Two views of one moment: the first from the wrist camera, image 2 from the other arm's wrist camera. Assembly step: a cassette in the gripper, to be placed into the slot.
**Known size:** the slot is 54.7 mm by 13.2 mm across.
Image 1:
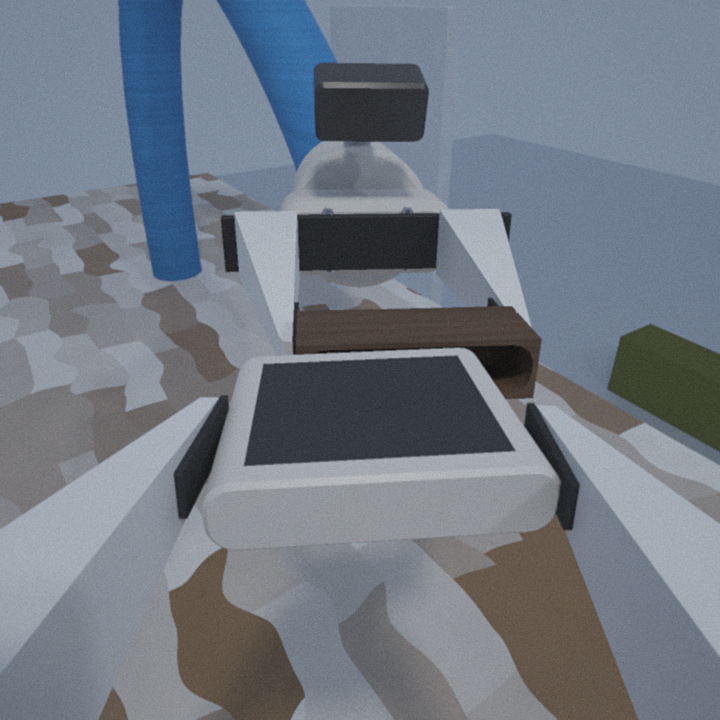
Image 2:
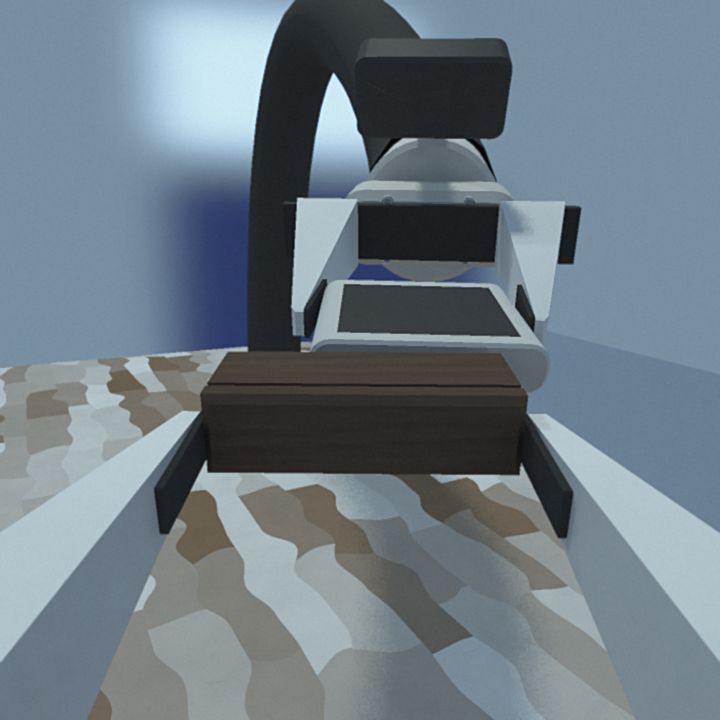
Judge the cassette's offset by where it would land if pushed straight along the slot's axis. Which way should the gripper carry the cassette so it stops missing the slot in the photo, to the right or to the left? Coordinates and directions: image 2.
It should carry it to the left.
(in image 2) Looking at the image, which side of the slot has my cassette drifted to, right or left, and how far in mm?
Right, 15 mm
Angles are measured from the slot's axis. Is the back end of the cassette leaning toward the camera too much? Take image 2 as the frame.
Yes
